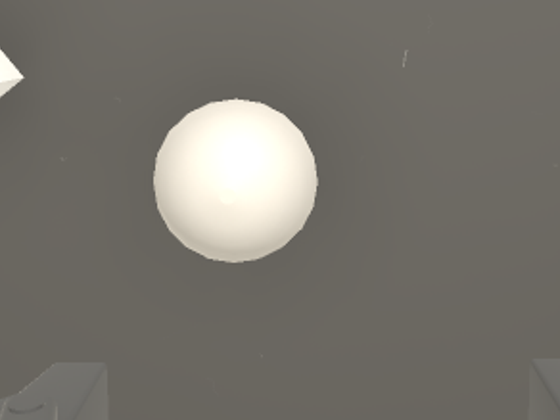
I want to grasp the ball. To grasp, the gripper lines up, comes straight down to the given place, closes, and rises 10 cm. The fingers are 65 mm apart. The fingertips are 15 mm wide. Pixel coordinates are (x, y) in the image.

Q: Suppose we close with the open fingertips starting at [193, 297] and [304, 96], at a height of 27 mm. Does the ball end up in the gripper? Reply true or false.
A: true
